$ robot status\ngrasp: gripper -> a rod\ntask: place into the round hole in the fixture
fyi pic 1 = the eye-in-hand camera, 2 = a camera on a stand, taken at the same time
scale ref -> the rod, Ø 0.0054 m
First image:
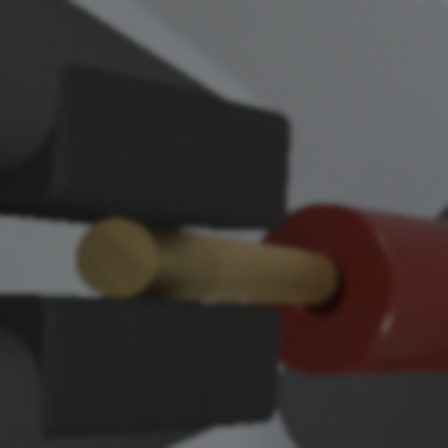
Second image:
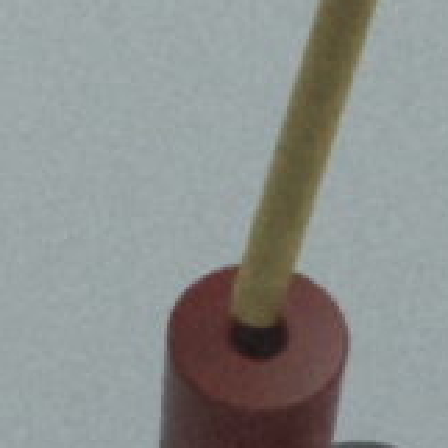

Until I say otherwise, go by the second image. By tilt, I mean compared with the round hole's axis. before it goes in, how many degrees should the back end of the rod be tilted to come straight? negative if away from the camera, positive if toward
+21°
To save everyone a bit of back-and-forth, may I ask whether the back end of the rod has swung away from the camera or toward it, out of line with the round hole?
Away
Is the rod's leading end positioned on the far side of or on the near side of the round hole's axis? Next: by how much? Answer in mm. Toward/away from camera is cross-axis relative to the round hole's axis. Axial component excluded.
1.1 mm to the far side
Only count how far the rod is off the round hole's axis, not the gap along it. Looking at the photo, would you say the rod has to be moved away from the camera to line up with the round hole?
No
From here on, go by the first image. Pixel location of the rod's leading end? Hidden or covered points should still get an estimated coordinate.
[310, 277]
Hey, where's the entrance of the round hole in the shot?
[318, 288]
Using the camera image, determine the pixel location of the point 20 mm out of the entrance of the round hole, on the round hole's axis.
[195, 281]
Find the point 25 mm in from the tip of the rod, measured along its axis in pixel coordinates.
[249, 271]
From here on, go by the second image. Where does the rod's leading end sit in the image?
[253, 310]
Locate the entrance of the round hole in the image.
[258, 334]
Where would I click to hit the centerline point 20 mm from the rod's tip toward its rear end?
[303, 146]
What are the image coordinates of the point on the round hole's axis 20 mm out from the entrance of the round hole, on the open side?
[273, 212]
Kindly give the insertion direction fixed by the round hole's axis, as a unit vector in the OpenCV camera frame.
[-0.10, 0.71, 0.70]
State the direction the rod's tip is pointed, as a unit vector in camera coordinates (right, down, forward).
[-0.26, 0.88, 0.40]
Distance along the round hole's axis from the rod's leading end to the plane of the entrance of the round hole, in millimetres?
2.5 mm
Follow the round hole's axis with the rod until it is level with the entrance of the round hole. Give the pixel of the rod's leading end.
[252, 325]
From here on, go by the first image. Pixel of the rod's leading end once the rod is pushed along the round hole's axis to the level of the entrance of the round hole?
[324, 278]
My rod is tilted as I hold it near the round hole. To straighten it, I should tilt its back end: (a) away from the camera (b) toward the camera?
a
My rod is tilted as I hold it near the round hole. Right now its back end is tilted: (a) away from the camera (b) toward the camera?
b
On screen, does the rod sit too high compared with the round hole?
Yes
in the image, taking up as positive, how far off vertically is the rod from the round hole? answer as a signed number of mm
+1.1 mm
